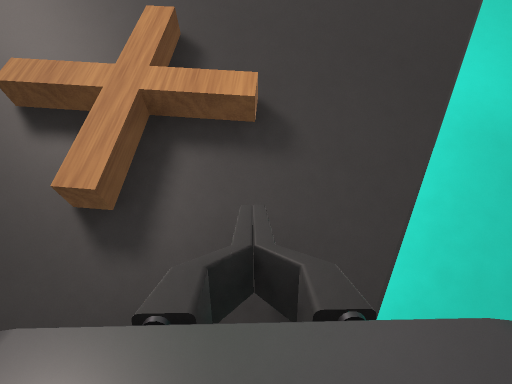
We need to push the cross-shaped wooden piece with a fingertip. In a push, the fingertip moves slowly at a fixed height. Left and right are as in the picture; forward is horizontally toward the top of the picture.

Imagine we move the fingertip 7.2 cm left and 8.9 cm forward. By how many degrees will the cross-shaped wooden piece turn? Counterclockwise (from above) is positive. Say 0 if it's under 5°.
0
